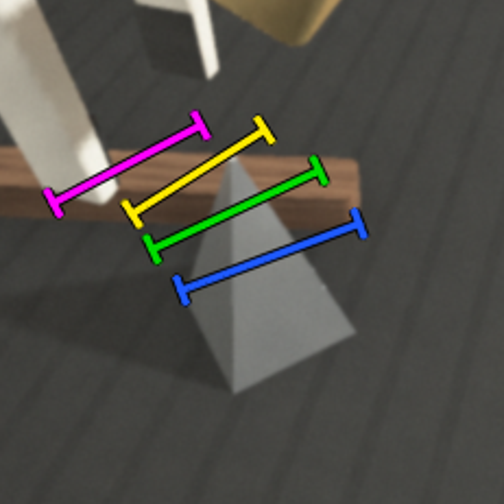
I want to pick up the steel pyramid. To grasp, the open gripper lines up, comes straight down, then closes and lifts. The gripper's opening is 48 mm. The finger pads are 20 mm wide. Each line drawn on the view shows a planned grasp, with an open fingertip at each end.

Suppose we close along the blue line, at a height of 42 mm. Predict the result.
It's held firmly, and lifts cleanly.
